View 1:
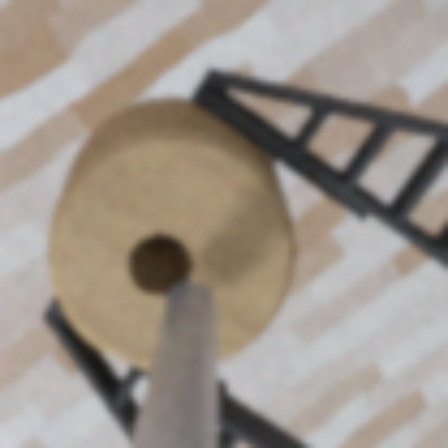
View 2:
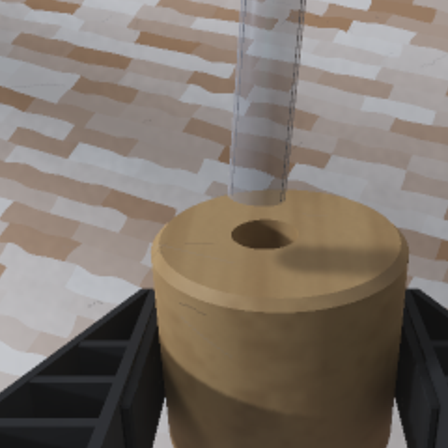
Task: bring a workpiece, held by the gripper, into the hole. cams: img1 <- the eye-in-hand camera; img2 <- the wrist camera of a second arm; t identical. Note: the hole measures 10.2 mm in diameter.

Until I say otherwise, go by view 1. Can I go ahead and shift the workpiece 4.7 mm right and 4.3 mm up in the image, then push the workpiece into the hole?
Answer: Not yet. That move goes the wrong way. Swing the workpiece's rear end 8° down in the image, pivoting on its tip. Move the workpiece 4.7 mm left and 4.3 mm up in the image. Then push it straight in.
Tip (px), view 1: x=190, y=307
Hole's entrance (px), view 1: x=160, y=265
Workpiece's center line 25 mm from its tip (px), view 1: x=187, y=333
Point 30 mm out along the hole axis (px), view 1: x=157, y=318
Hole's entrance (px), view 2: x=265, y=233
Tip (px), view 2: x=256, y=196
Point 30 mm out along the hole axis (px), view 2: x=262, y=26
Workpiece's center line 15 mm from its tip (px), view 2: x=266, y=85
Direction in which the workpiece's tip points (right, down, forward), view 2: [-0.10, 0.90, 0.42]
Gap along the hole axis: 8.8 mm
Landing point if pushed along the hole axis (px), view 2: x=257, y=253
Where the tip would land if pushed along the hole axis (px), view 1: x=190, y=292

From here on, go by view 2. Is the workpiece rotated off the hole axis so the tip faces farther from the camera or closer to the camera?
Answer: Closer

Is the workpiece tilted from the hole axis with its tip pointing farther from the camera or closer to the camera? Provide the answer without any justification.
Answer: Closer

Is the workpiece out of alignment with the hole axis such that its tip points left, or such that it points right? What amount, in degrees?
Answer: 6° left

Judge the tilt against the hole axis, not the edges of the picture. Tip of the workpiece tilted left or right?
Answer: Left

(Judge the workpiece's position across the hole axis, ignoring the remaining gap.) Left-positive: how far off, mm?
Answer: 1.1 mm

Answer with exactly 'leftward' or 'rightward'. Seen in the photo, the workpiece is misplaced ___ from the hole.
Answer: leftward
